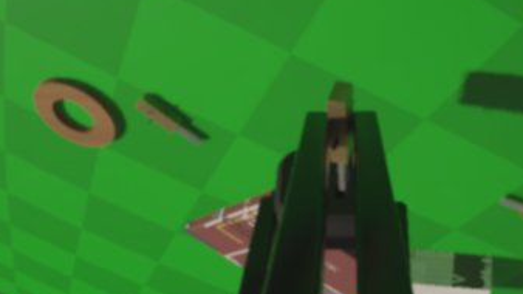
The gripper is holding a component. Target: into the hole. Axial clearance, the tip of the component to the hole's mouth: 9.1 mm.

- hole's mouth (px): [339, 191]
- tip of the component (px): [344, 184]
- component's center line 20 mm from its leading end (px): [341, 134]
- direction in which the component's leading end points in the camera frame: [0.04, 0.76, 0.65]
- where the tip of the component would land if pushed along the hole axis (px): [344, 202]
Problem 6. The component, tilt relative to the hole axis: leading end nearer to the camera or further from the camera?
nearer
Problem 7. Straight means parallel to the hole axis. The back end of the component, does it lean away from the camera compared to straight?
Yes
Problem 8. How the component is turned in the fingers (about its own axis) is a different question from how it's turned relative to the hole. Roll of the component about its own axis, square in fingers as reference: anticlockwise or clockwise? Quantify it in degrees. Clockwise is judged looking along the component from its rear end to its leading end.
Can't tell exactly from this view: probably between 27.0° clockwise and 3.0° anticlockwise. A closer look or another angle would help.
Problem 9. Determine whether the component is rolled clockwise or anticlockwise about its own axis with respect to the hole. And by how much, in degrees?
Unclear from this view: probably between 20.0° clockwise and 10.0° anticlockwise. A closer look or another angle would help.
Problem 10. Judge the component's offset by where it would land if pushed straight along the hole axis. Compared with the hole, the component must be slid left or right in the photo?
Left
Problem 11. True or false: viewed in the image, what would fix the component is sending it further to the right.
False
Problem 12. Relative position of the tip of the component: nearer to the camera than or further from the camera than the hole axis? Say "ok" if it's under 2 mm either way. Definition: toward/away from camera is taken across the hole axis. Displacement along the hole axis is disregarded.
nearer
